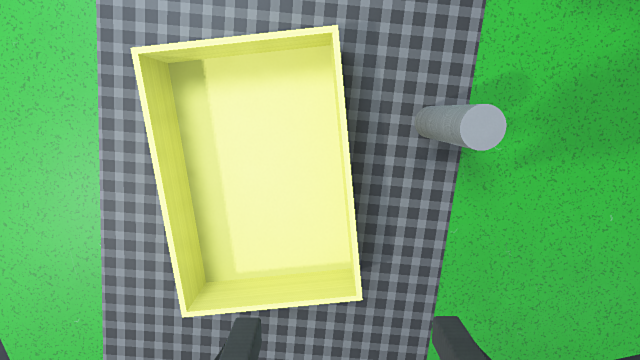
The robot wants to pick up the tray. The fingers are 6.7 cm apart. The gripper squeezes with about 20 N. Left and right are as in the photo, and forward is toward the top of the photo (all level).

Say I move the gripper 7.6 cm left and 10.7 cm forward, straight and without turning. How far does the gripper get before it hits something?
All the way

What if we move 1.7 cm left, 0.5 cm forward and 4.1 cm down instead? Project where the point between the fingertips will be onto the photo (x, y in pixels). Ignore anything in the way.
(306, 273)
